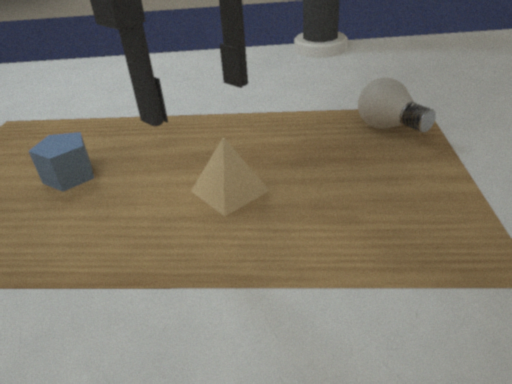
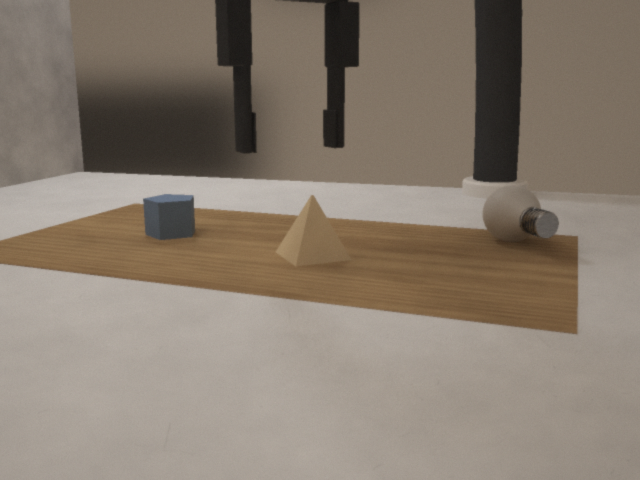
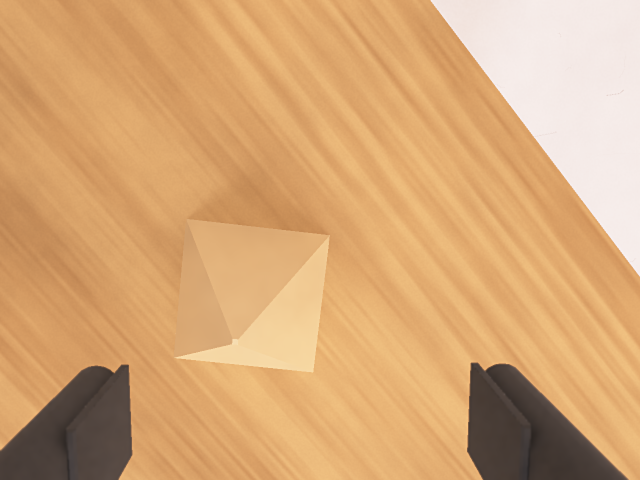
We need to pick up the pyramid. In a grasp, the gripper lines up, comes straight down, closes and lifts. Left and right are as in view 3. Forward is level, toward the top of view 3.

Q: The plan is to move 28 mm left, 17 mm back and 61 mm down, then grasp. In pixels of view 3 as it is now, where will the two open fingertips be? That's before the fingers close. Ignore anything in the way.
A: [98, 385] and [333, 384]

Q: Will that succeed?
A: No
